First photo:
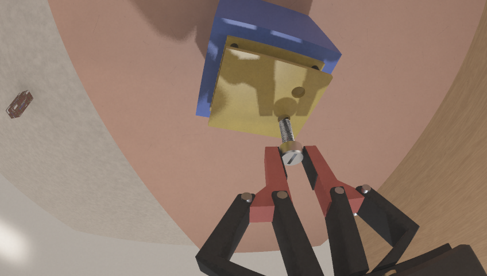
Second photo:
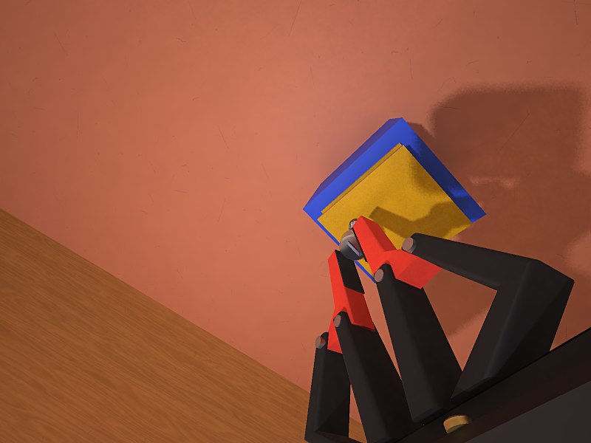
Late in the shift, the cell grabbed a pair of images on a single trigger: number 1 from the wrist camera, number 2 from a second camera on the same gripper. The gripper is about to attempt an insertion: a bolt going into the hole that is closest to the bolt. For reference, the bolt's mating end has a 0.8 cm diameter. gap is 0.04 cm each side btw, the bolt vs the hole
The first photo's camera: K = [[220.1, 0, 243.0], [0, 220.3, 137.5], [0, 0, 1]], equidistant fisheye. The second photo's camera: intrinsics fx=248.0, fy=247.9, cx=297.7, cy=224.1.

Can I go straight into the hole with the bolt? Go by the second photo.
Yes. It's lined up and straight, so push it straight in.
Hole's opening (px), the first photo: [283, 119]
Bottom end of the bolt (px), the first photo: [284, 122]
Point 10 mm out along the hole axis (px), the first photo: [286, 129]
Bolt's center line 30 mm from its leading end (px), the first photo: [291, 158]
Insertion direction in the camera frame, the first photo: [-0.03, -0.75, 0.66]
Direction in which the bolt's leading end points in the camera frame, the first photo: [-0.03, -0.75, 0.66]
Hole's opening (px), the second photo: [356, 225]
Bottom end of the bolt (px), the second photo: [355, 226]
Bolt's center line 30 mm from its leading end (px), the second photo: [354, 248]
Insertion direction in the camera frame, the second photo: [0.24, -0.37, 0.90]
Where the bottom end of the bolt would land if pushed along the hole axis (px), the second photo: [355, 224]
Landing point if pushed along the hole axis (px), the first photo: [283, 119]
